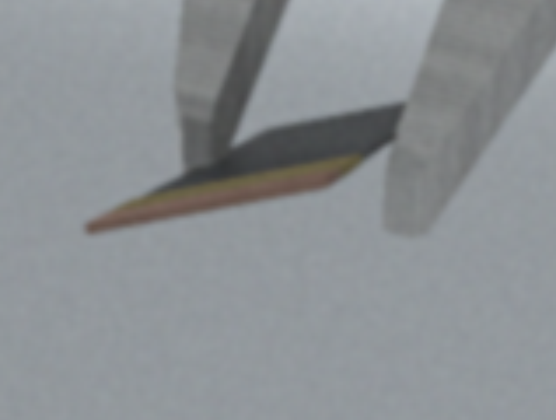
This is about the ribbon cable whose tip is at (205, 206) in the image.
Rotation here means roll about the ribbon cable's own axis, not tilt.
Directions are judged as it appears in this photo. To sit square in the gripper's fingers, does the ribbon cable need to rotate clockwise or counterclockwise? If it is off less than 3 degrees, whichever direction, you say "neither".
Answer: clockwise
